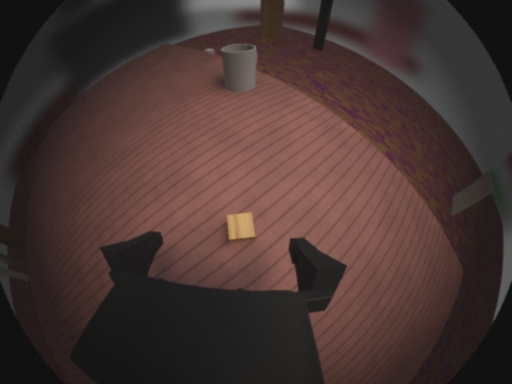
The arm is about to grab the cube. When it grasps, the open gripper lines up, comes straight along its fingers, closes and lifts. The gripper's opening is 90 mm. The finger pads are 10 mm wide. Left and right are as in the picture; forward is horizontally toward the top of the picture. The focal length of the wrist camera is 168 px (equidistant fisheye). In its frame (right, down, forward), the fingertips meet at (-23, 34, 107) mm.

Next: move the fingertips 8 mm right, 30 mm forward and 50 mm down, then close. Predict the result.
It's held firmly, and lifts cleanly.

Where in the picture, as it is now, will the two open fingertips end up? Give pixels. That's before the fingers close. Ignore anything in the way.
(197, 218) and (285, 220)
